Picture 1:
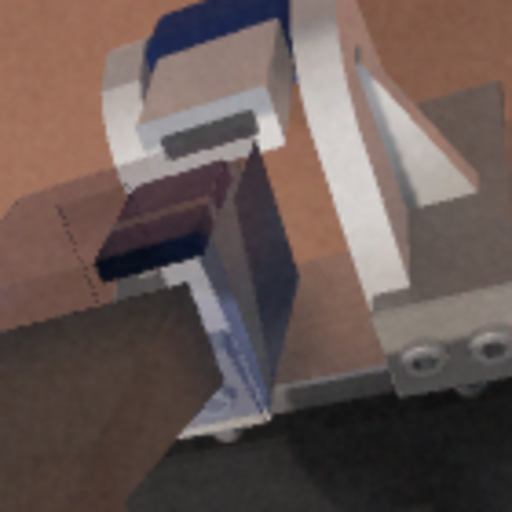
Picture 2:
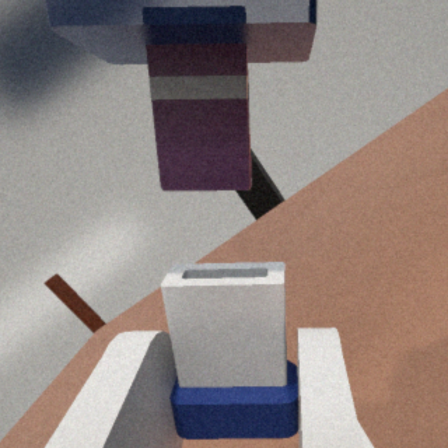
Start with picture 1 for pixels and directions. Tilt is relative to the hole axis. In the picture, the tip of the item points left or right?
right

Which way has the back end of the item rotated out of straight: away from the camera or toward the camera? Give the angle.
Toward the camera, 9°

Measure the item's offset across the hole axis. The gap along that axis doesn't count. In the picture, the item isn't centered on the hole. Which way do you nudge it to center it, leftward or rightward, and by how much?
Rightward, 1.5 mm

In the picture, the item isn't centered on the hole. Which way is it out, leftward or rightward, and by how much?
Leftward, 1.5 mm

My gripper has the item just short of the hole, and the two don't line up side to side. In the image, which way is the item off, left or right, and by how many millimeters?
Left, 1.5 mm
